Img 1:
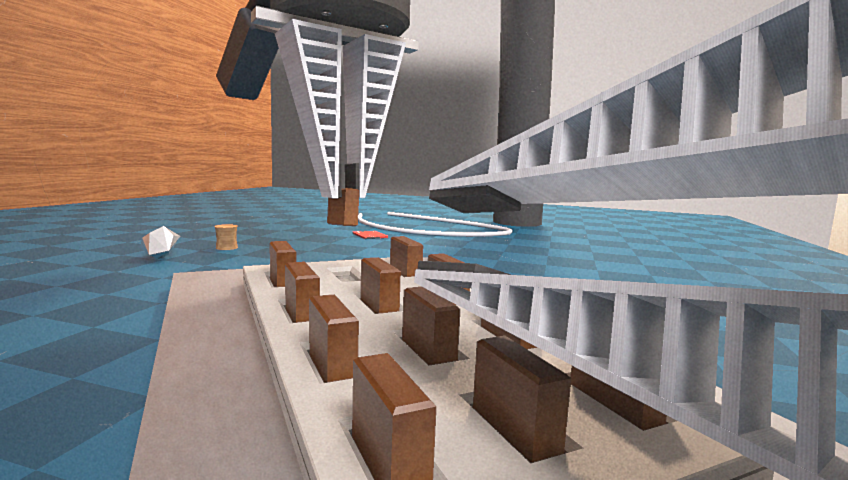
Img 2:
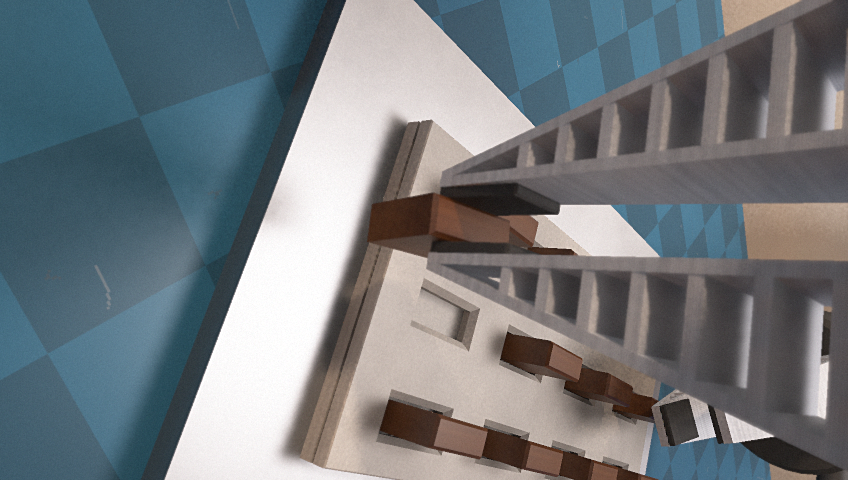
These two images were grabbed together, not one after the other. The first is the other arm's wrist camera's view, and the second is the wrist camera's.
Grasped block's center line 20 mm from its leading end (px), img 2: [470, 227]
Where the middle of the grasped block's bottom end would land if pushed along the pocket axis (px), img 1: [341, 254]
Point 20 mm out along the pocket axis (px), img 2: [503, 325]
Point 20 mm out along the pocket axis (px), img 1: [347, 234]
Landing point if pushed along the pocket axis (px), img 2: [356, 232]
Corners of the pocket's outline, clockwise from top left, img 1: [331, 268], [349, 267], [364, 279], [344, 280]
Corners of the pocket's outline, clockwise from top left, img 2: [426, 286], [475, 312], [466, 343], [416, 320]
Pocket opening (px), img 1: [347, 273]
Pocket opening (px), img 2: [447, 316]
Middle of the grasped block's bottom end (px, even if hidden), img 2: [407, 235]
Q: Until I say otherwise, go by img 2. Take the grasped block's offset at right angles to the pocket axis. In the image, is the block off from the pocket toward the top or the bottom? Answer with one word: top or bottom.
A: top
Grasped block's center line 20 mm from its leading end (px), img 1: [343, 191]
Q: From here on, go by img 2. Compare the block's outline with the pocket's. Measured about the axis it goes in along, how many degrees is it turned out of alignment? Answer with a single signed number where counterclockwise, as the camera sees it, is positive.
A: +9 degrees
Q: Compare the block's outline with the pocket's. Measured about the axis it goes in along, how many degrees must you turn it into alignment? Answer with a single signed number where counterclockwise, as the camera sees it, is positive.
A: -9 degrees
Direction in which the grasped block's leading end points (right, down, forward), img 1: [-0.06, 1.00, 0.03]
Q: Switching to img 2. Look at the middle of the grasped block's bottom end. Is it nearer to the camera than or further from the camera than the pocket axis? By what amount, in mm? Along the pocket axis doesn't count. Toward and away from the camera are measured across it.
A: Nearer, 39.9 mm
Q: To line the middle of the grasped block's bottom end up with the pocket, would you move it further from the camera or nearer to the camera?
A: Further
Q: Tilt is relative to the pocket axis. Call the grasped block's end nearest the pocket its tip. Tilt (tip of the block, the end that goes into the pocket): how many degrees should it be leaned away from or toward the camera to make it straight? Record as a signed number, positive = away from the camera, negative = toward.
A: -6°
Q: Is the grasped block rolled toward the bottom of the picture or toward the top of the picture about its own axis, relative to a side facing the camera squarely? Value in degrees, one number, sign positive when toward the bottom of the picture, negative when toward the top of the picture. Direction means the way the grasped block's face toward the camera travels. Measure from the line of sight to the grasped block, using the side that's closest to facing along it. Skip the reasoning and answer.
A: -18
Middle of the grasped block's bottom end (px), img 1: [341, 225]
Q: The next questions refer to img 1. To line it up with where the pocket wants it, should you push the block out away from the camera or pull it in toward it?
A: Pull in
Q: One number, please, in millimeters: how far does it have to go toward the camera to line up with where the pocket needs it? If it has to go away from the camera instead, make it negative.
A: +44.5 mm
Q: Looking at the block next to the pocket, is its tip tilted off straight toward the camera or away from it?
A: Its tip is tilted off toward the camera.
